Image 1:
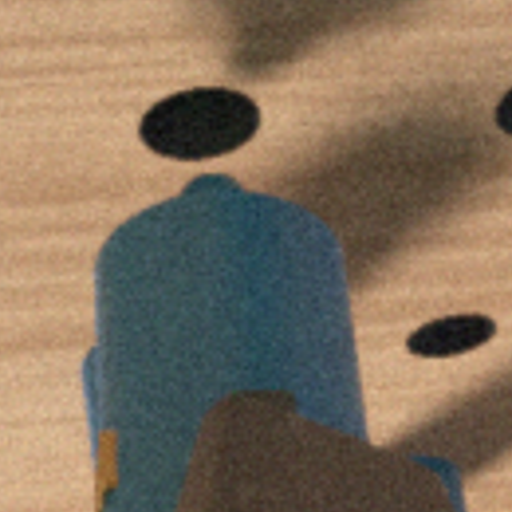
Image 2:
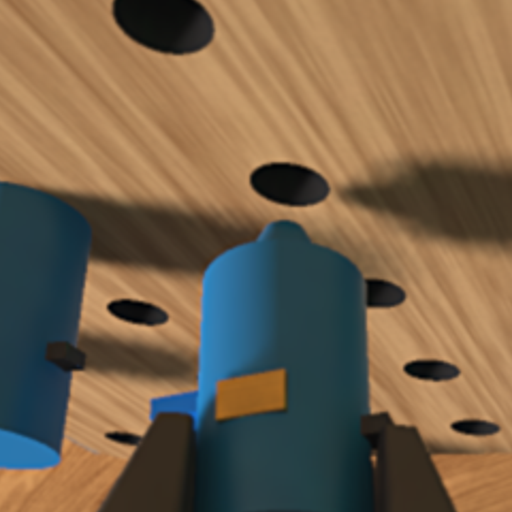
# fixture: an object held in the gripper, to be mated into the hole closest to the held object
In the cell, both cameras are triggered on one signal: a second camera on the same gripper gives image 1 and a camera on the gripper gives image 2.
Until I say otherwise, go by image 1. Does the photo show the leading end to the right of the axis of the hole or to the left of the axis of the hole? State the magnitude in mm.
0.0 mm
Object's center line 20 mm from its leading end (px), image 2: [284, 405]
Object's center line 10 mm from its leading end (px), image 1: [223, 315]
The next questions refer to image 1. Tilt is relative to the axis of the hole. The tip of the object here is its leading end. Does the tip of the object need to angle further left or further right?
Further left
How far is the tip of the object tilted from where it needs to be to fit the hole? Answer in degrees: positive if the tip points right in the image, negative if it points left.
+4°
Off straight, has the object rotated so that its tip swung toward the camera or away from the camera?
Away from the camera
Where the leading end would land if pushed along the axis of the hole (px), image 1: [200, 124]
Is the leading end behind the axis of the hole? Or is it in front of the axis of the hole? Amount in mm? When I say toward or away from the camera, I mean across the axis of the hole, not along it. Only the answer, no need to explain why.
0.0 mm
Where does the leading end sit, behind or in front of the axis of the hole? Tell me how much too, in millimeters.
0.0 mm
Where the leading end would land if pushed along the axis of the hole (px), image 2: [290, 185]
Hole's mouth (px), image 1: [200, 125]
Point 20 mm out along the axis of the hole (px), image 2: [268, 365]
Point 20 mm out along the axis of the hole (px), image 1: [245, 391]
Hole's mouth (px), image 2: [289, 185]
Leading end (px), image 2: [284, 232]
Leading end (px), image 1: [212, 194]
